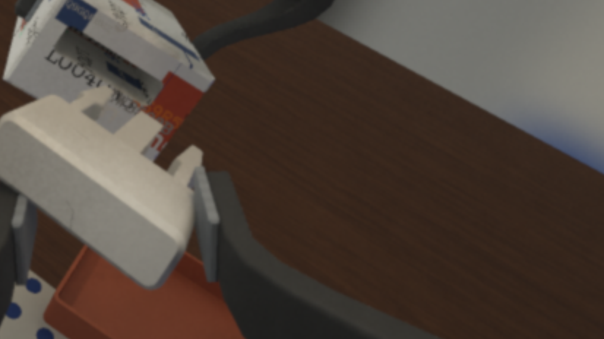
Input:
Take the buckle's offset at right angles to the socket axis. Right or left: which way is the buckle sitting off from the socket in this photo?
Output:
right
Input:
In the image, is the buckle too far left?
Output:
No
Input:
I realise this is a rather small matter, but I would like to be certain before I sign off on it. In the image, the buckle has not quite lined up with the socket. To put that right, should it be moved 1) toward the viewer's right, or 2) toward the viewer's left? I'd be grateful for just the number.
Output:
2
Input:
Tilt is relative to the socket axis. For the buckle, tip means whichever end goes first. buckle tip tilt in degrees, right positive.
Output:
15
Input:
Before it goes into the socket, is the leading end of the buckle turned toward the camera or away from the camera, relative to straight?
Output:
away
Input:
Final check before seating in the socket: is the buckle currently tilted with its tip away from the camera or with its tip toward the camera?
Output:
It is tilted with its tip 19° away from the camera.
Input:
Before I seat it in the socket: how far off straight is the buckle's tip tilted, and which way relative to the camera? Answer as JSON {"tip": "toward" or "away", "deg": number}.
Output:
{"tip": "away", "deg": 19}
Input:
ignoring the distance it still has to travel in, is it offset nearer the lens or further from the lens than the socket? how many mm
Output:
further from the lens, 7.5 mm
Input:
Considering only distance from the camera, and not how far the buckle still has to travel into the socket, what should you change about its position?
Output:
Move it closer to the camera
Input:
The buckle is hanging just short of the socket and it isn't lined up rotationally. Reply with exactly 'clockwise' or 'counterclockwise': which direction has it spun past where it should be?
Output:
counterclockwise
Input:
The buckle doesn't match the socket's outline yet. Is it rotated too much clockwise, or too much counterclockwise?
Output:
It's rotated too much counterclockwise.
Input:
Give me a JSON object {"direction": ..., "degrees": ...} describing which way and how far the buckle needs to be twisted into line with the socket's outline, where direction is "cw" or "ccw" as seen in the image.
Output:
{"direction": "cw", "degrees": 4}
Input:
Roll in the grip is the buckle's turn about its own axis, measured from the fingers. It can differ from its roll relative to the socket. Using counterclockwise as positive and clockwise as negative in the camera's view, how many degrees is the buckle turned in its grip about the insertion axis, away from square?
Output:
-33°
